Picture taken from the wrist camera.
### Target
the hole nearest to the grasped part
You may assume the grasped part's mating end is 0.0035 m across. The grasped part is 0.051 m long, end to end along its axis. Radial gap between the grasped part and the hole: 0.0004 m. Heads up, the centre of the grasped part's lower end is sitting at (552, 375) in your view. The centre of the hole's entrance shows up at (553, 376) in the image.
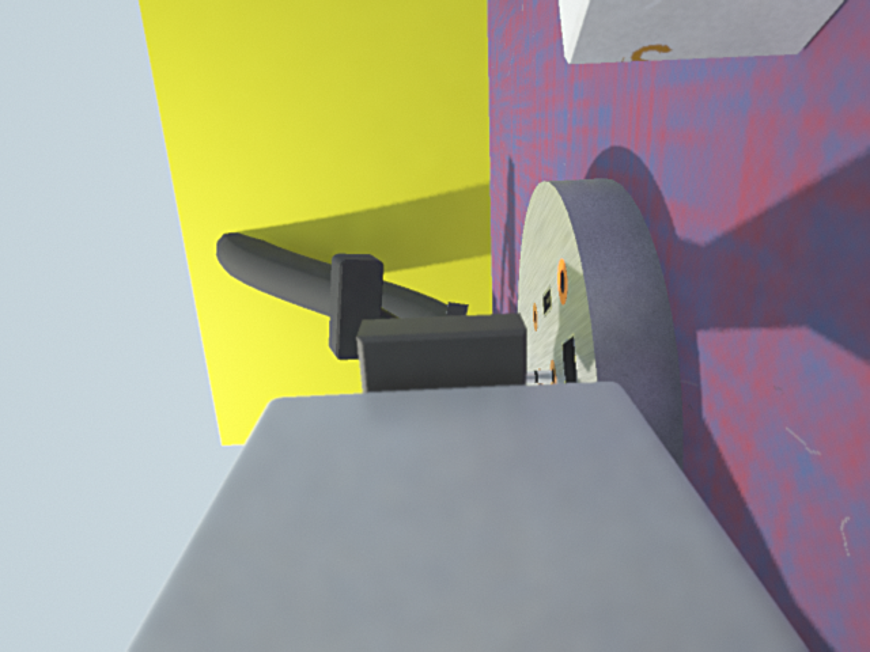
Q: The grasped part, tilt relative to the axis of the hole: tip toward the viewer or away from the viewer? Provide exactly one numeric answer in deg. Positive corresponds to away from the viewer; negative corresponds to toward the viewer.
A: 0
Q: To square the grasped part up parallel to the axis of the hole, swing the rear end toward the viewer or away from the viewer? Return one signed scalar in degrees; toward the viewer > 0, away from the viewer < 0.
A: 0
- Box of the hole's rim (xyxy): [551, 368, 554, 384]
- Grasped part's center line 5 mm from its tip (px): (534, 376)
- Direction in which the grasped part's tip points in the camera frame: [1.00, -0.05, 0.02]
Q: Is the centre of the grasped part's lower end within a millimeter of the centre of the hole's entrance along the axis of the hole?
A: Yes
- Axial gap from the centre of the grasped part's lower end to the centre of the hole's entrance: 0.02 cm
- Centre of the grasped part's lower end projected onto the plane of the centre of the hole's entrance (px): (553, 375)
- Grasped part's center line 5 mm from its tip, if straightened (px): (534, 376)
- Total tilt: 0°
